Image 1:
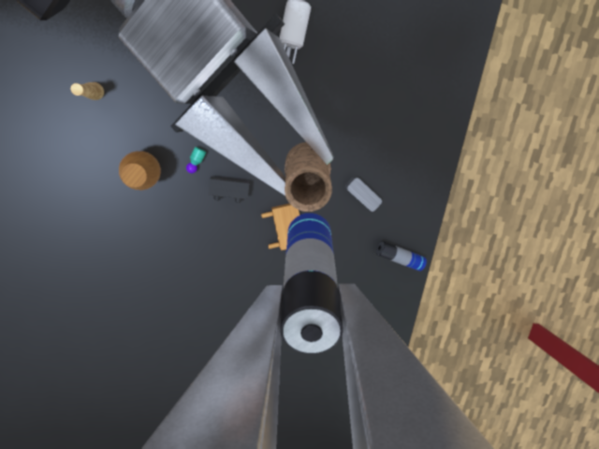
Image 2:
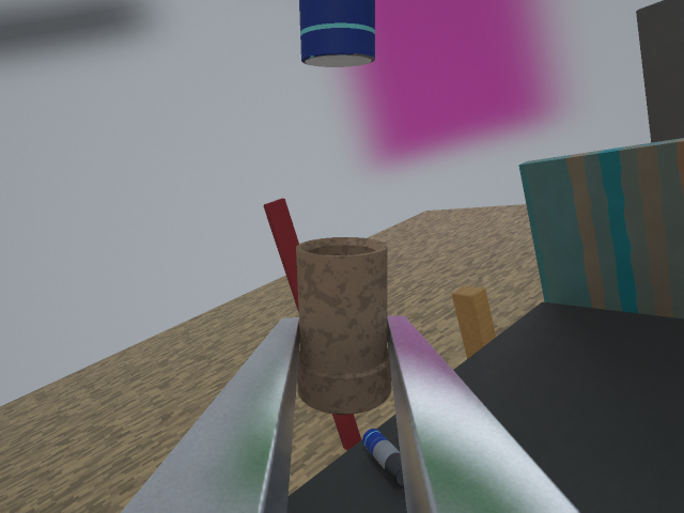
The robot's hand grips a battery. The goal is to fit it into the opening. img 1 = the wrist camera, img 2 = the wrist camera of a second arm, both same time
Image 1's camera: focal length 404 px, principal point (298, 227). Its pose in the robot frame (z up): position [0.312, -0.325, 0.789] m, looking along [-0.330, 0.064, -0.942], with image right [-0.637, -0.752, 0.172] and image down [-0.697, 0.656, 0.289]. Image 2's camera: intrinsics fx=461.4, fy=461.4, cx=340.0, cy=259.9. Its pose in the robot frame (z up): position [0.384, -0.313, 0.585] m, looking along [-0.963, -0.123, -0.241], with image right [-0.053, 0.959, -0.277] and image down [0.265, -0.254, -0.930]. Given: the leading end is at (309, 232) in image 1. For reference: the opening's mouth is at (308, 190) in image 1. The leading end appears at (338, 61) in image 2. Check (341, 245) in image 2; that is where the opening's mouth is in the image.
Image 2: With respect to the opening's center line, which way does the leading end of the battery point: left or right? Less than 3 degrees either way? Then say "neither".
neither
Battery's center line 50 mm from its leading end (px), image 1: (310, 295)
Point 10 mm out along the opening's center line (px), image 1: (308, 196)
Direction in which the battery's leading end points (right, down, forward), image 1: [0.01, -0.46, 0.89]
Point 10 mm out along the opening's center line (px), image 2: (341, 214)
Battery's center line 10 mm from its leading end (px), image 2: (337, 23)
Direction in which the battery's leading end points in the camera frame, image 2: [0.02, 0.97, 0.24]
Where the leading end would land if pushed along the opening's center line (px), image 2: (341, 245)
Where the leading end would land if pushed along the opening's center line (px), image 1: (308, 190)
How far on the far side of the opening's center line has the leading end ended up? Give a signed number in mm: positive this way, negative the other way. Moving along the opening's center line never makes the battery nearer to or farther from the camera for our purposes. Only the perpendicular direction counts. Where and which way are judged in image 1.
0.0
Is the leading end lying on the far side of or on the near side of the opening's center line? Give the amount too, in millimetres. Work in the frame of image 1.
0.0 mm
